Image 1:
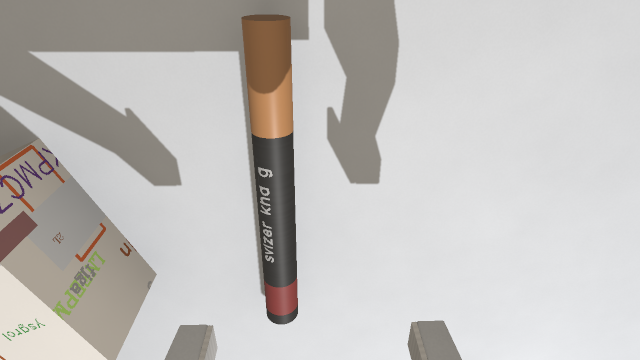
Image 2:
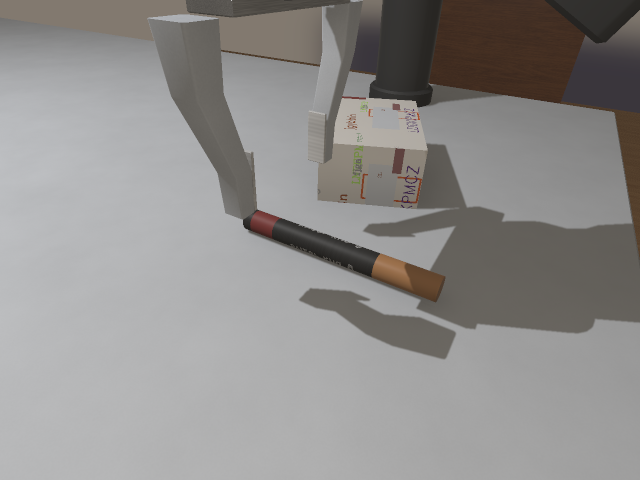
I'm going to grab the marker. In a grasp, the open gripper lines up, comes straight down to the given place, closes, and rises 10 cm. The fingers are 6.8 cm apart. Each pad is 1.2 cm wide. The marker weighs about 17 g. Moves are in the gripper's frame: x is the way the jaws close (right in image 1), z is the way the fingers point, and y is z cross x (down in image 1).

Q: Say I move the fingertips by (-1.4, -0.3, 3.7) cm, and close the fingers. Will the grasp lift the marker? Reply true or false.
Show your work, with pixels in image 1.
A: Open fingertips: (200, 259) and (359, 257)
Their height above the table: 1.9 cm
Way in: clear.
Between the pads: nothing. They close 0.3 cm short of it.
Answer: false

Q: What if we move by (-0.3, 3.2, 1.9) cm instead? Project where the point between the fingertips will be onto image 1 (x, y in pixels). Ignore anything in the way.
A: (305, 346)

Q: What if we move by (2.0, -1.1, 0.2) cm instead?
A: (371, 307)
